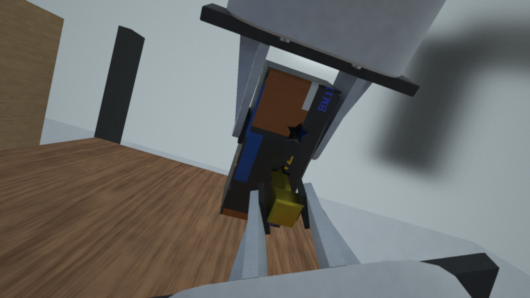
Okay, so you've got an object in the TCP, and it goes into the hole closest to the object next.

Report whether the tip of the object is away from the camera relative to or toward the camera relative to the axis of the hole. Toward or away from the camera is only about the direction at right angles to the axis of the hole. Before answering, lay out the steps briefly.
Leading end at (278, 175), hole at (279, 175)
Gap along the axis ≈ 2.2 mm
Pushed straight in, it lands at (277, 173)
Its miss has a component of 2.4 px toward the camera
Scale that way ≈ 1.55 px/mm
Offset = 2.4 / 1.55 = 1.5 mm
So: Toward

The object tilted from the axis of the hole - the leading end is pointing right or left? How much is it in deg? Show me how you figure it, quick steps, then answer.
Leading end at (278, 175)
30 mm back along its center line: (284, 208)
If it were straight, that would be at (284, 209)
The difference has a component of 0.2 px right
At about 2.24 px/mm, that's 0.2 / 2.24 = 0.1 mm
Its tail end leans asin(0.1 / 30) = 0° that way
So: 0°

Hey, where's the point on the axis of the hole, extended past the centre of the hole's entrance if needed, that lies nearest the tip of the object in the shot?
(280, 177)
